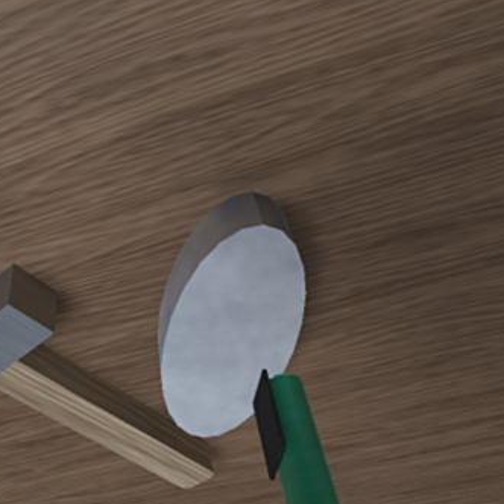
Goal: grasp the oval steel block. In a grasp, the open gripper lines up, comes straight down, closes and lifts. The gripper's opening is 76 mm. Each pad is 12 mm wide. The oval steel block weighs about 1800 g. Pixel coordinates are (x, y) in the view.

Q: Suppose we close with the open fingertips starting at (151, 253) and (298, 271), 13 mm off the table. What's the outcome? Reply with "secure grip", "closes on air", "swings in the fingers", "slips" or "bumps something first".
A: bumps something first
